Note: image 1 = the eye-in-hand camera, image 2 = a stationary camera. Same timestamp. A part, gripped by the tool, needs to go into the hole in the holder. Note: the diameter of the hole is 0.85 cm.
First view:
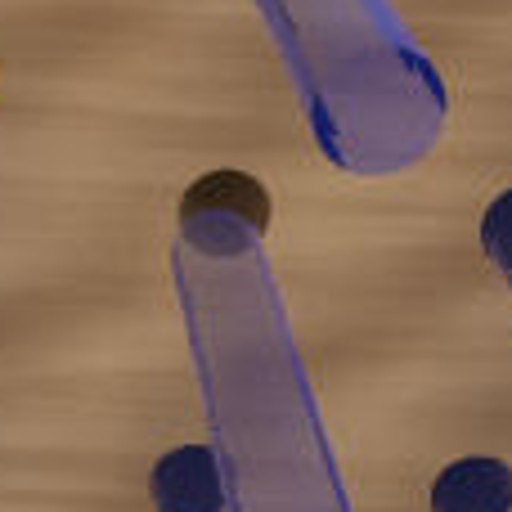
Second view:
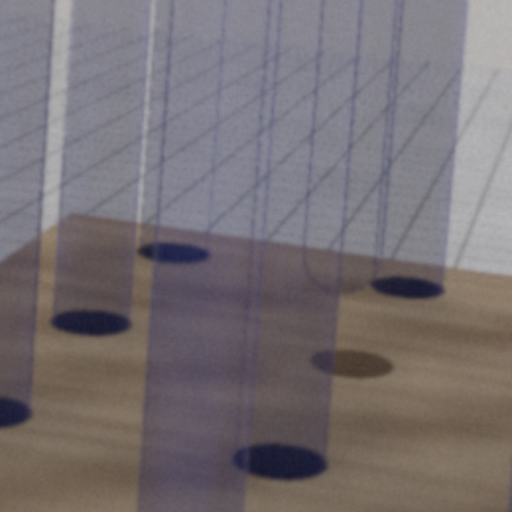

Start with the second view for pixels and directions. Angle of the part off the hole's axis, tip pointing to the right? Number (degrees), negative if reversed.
0

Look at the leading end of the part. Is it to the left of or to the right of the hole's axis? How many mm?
left, 2 mm

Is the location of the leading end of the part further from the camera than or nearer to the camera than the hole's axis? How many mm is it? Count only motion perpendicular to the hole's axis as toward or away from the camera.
further, 1 mm

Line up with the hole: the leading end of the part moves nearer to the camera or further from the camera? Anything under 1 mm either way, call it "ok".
ok

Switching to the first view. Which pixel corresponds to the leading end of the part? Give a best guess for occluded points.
(212, 239)

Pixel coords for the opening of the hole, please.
(224, 214)

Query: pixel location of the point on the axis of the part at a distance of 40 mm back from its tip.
(272, 454)

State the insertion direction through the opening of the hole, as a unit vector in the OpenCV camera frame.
[-0.01, -0.52, 0.85]

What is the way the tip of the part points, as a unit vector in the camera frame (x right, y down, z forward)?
[-0.01, -0.52, 0.85]

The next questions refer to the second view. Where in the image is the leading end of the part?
(339, 291)

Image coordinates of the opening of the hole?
(351, 363)

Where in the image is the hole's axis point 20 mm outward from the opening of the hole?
(367, 170)

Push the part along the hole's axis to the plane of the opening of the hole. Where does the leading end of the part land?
(334, 359)

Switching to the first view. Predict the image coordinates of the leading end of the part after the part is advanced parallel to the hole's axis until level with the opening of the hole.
(203, 210)
